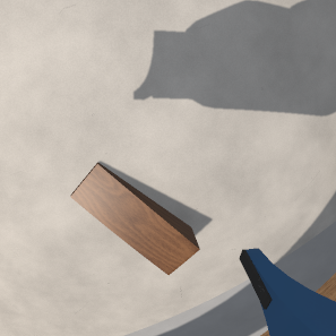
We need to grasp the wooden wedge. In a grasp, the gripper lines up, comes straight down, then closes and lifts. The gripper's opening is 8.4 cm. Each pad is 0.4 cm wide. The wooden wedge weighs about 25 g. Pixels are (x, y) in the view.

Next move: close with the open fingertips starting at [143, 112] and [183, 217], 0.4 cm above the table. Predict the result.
A finger hits the wooden wedge on the way in.
